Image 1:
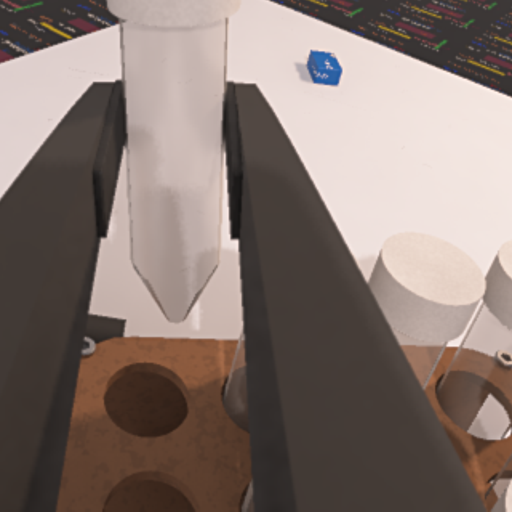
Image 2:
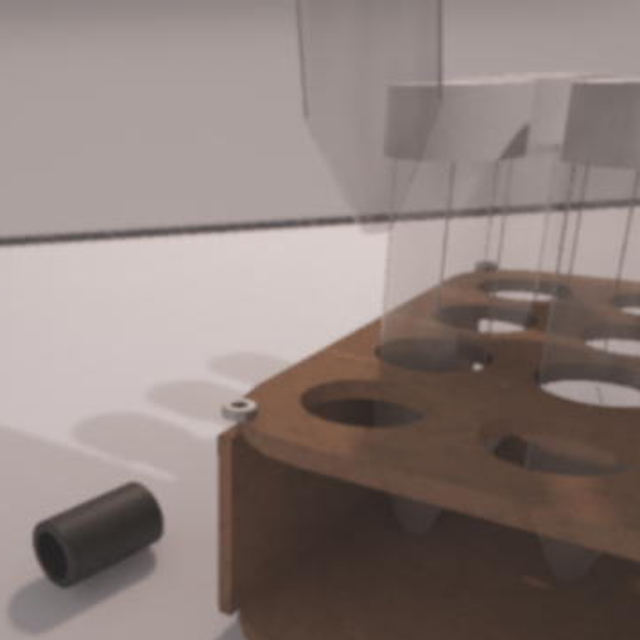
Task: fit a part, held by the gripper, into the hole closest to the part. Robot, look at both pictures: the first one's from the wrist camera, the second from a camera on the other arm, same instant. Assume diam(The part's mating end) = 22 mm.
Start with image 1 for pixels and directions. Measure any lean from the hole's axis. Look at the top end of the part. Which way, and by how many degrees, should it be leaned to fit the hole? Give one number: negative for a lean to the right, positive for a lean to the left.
-9°

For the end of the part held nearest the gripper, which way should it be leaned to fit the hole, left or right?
right

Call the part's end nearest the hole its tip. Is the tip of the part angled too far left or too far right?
Too far right

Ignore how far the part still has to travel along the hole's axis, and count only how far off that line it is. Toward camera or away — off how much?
2.6 mm away from the camera.

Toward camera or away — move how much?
2.6 mm toward the camera.

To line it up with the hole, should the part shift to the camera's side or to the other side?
the camera's side

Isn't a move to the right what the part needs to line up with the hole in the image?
No

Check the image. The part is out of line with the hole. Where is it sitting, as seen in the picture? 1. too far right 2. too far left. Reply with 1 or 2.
1
